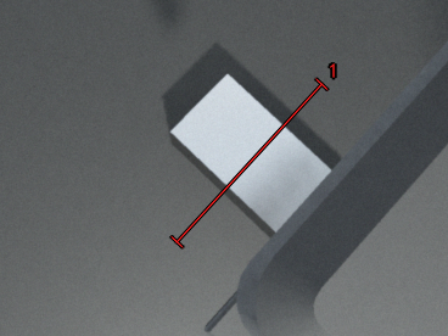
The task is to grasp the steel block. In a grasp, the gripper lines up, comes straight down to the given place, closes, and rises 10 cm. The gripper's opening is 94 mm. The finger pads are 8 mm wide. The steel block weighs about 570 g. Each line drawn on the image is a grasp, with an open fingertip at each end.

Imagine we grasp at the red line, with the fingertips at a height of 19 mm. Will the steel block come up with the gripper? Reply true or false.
true
